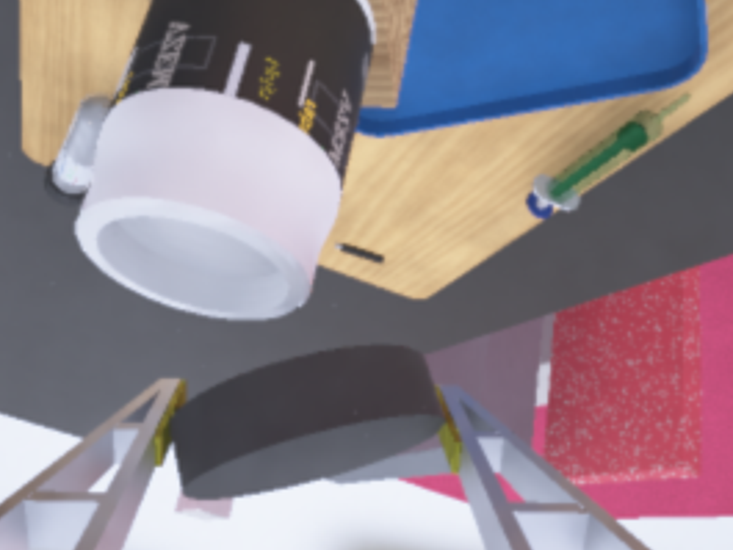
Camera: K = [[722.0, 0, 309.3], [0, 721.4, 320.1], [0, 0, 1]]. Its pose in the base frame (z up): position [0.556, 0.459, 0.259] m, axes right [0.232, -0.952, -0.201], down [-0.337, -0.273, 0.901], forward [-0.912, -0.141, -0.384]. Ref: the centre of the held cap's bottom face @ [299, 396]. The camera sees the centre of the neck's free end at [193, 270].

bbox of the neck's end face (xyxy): [79, 205, 304, 319]
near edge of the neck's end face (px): [195, 214]
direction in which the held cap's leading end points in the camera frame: [-0.25, -0.90, 0.35]
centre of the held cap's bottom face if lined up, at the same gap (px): [166, 357]
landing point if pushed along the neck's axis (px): [318, 311]
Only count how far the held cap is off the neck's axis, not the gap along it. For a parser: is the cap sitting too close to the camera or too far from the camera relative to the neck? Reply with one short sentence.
It is too far from the camera.
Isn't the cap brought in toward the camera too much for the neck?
No
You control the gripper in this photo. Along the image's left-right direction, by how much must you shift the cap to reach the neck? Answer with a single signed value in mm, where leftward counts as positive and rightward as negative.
+31 mm
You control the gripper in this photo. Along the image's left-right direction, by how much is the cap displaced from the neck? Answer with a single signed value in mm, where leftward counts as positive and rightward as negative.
-31 mm
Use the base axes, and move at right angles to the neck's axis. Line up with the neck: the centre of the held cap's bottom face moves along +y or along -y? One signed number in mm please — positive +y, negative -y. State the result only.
31
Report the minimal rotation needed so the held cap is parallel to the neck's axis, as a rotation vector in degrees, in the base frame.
[-26, -4, 0]
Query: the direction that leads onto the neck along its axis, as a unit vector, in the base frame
[0.00, 0.00, -1.00]
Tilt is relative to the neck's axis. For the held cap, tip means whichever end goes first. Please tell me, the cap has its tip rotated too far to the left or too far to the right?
Too far to the left.
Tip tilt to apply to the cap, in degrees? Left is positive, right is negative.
-26°
